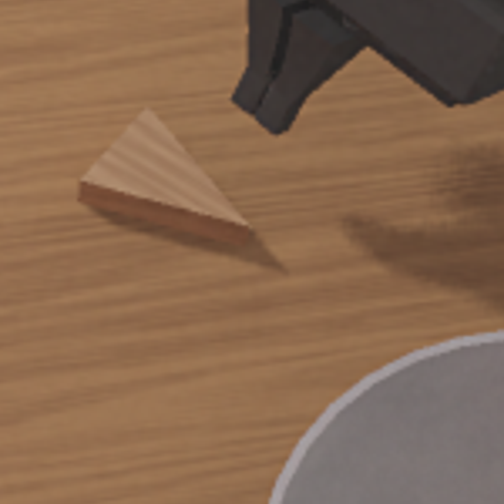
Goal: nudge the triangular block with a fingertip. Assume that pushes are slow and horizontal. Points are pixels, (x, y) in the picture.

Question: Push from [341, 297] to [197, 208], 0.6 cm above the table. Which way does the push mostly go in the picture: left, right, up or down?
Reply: left

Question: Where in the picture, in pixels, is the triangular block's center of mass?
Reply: [157, 180]

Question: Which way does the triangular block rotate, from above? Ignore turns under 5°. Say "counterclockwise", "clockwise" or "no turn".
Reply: no turn
